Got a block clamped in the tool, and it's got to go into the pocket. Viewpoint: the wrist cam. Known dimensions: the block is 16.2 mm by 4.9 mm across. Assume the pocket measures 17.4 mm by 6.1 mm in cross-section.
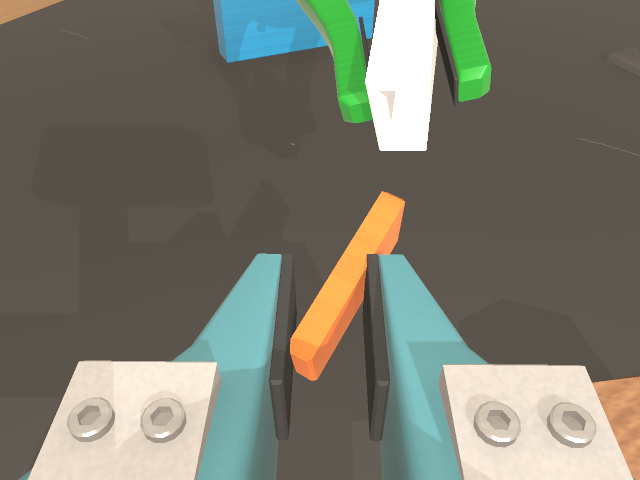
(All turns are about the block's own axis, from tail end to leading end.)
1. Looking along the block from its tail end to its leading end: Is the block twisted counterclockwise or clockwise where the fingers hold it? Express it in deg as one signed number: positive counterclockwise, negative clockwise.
+2

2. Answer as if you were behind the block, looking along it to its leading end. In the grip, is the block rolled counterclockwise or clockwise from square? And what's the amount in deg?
Counterclockwise, 2°

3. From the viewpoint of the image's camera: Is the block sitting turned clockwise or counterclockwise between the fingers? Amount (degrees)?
Counterclockwise, 2°
